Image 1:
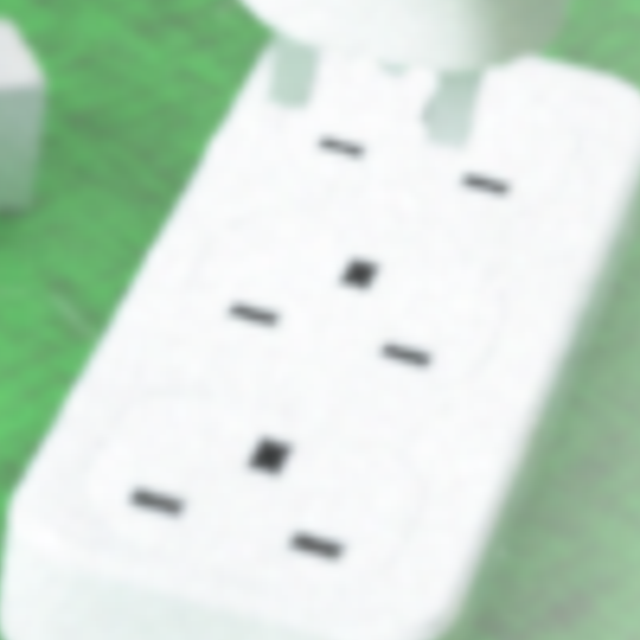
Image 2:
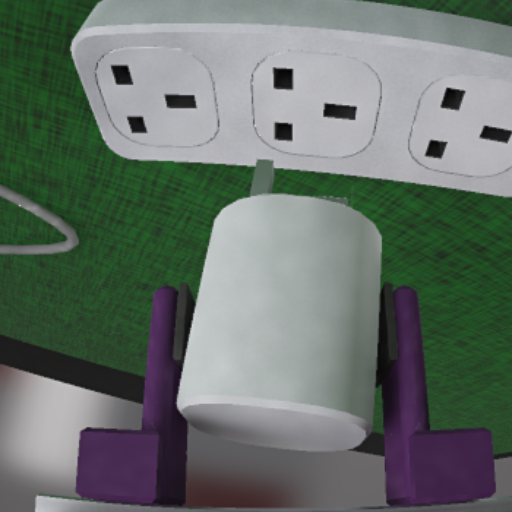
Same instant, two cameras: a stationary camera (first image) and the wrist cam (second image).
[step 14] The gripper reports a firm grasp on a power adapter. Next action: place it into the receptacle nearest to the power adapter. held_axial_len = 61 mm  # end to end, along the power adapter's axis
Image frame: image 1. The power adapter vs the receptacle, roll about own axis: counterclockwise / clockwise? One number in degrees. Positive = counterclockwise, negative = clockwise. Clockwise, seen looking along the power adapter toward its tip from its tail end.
0
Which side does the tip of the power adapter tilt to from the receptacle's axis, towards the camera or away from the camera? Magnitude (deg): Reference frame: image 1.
0°
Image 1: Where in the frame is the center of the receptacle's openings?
[346, 300]
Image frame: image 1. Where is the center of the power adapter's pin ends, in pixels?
[384, 91]
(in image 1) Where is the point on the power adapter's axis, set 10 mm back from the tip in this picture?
[395, 28]
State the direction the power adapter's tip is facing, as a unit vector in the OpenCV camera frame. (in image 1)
[-0.09, 0.79, 0.60]
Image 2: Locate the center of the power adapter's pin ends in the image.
[303, 197]
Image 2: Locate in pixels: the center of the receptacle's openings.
[314, 109]
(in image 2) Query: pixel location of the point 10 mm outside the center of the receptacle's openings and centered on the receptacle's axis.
[312, 132]
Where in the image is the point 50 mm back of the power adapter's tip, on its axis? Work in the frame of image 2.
[279, 383]
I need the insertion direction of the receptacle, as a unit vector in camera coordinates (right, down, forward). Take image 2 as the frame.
[0.11, -0.90, 0.42]
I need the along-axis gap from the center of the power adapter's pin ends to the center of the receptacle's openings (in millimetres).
34.4 mm
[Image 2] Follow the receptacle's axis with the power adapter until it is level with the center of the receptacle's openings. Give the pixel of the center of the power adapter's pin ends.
[314, 108]
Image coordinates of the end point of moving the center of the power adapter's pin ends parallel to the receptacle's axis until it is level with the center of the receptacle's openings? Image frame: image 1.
[345, 300]
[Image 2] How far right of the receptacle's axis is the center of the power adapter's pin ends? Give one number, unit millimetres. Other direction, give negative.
-0.2
